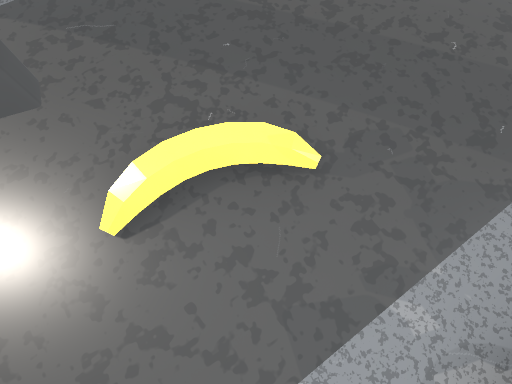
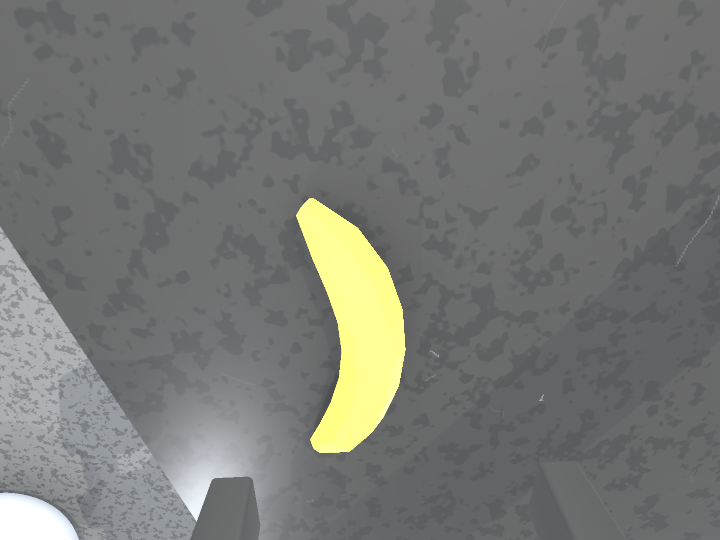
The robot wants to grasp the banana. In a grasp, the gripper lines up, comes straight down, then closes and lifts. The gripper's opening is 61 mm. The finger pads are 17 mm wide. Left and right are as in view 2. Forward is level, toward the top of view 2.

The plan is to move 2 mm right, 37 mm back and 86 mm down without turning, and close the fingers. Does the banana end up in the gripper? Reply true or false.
false

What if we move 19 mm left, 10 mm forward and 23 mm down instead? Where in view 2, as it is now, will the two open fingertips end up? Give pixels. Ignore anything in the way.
(188, 400) and (431, 389)
